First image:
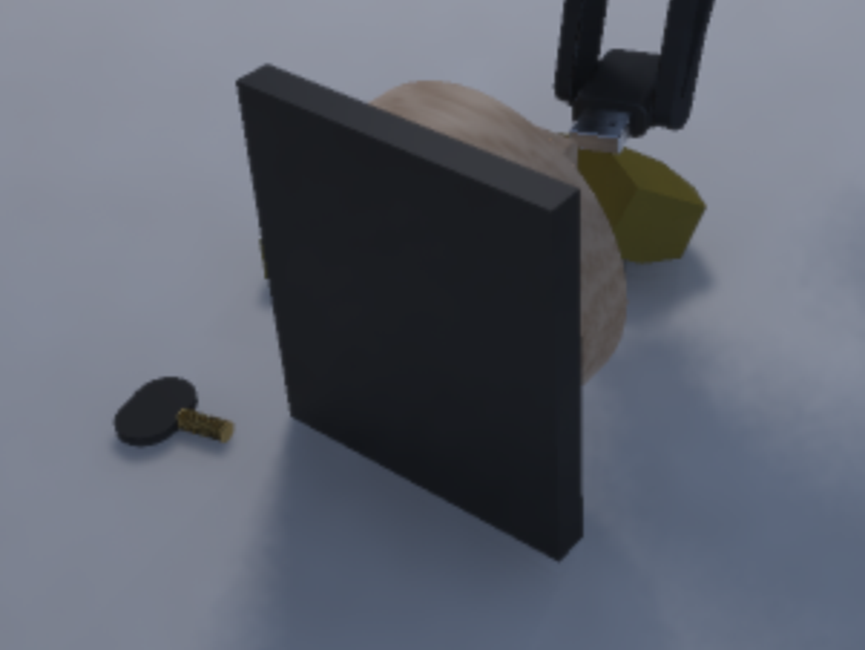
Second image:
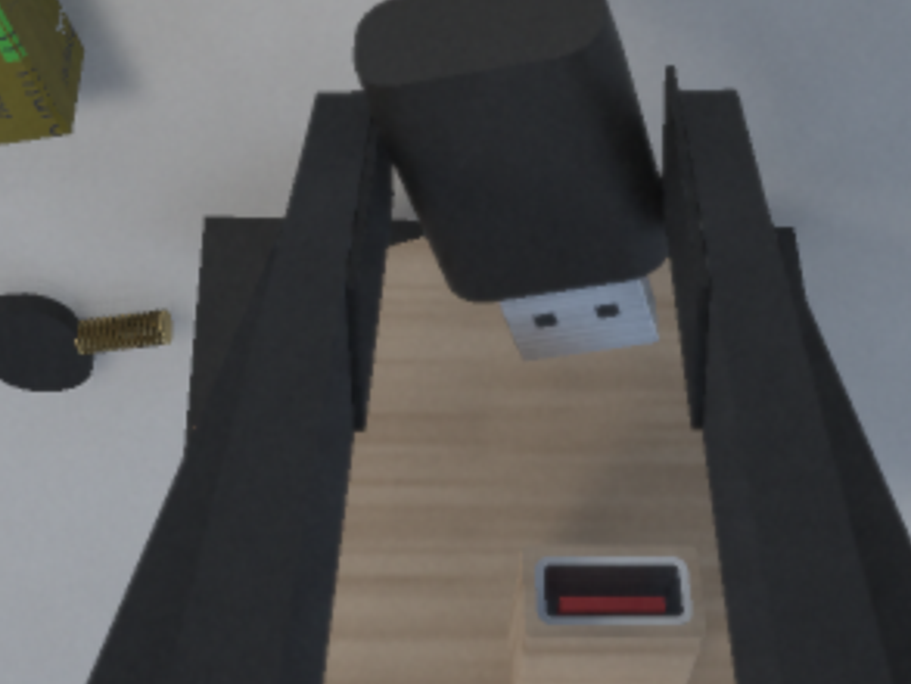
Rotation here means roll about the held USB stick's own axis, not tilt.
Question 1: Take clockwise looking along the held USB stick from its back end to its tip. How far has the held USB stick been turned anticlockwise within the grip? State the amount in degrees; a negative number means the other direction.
1
